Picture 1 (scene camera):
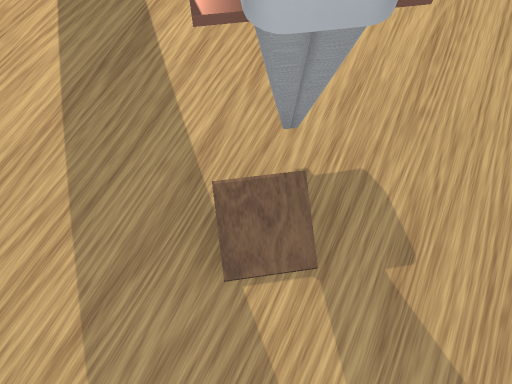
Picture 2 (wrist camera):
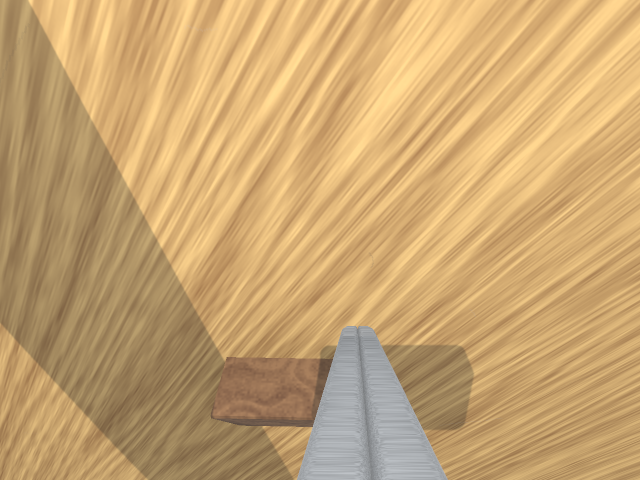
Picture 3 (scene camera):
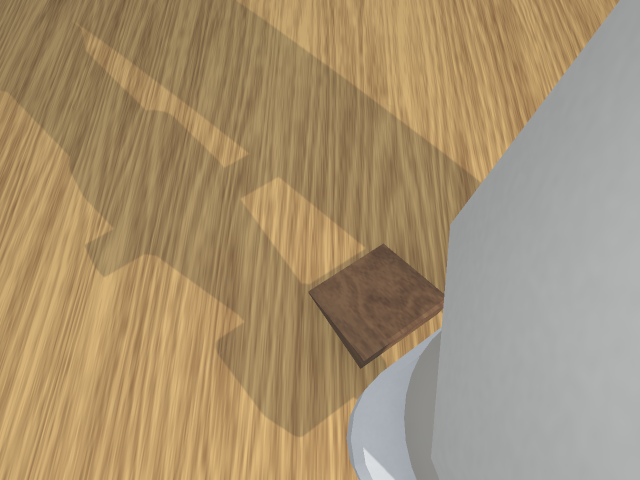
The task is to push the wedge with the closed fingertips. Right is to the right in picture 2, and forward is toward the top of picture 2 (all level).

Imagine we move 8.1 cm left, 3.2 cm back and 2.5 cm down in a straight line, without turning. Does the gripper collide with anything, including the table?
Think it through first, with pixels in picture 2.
Path of the gripper's tip: (357, 330) to (178, 332)
Height above the table: 1.8 cm to -0.6 cm
After 6.8 cm, a finger hits the table at (211, 329).
Answer: Yes
